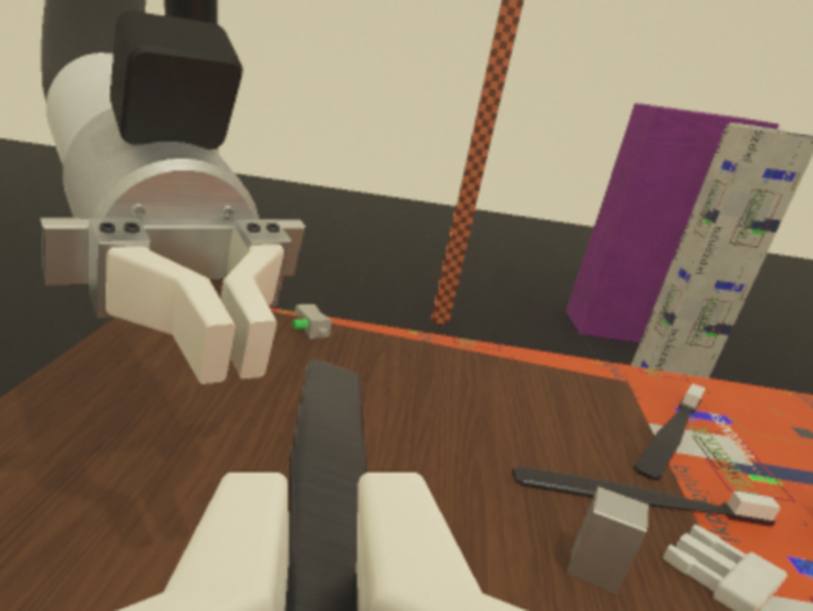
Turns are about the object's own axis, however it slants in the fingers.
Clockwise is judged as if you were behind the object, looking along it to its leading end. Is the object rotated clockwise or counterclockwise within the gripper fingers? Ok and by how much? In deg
clockwise, 19°

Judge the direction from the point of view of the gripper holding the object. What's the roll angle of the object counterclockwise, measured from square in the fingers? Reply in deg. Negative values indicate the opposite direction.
-19

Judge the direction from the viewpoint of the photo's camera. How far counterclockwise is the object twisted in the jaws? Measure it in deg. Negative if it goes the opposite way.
-19

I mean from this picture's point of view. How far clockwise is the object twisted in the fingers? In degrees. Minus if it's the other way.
19
